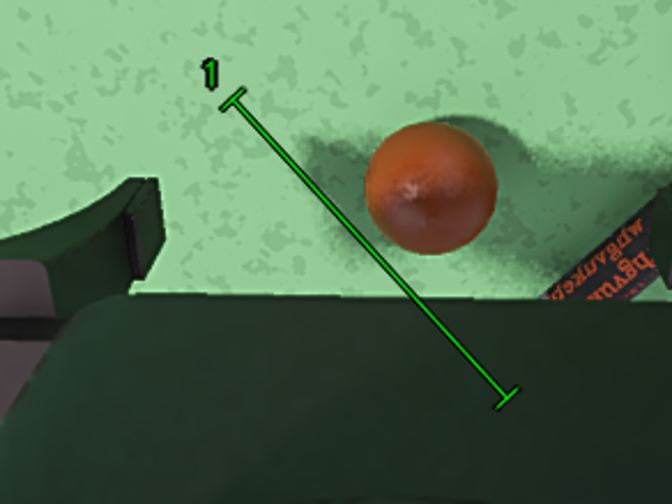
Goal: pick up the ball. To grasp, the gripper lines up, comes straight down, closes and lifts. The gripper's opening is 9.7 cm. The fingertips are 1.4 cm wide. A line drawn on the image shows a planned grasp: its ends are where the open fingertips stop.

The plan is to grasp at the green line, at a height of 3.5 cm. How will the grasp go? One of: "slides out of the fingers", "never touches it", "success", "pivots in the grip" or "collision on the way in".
never touches it
